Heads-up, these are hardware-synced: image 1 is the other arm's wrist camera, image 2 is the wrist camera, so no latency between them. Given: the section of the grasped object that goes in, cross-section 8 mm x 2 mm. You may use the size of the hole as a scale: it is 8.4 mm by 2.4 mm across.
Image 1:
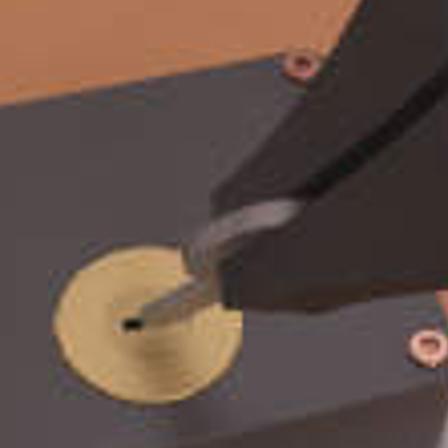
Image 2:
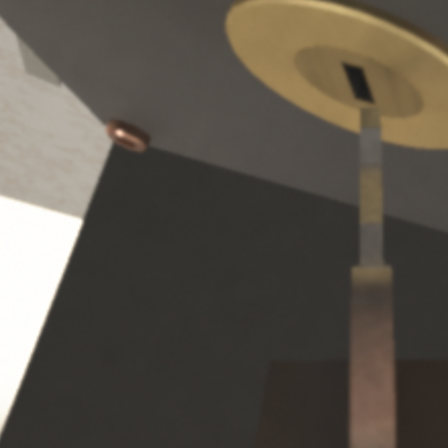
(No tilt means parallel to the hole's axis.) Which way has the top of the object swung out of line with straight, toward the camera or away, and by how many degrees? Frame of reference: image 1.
Toward the camera, 17°
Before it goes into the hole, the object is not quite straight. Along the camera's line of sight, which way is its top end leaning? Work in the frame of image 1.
Toward the camera
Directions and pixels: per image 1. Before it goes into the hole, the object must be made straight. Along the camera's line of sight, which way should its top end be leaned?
Away from the camera
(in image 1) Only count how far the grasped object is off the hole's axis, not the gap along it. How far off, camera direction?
2.3 mm too close to the camera.
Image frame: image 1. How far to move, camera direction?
2.3 mm away from the camera.
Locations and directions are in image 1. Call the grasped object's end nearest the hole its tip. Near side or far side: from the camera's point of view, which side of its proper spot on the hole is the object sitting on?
Near side
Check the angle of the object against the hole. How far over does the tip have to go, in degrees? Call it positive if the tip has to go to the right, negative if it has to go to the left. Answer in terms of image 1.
+28°
